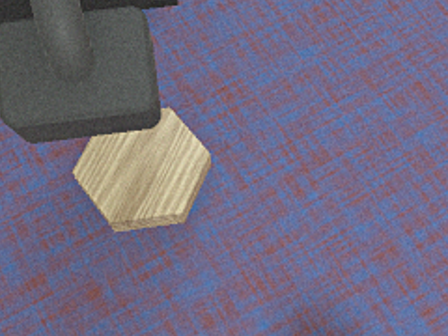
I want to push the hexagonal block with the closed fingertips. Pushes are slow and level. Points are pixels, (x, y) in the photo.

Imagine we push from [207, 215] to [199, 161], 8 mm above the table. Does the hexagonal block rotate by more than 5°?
Yes.
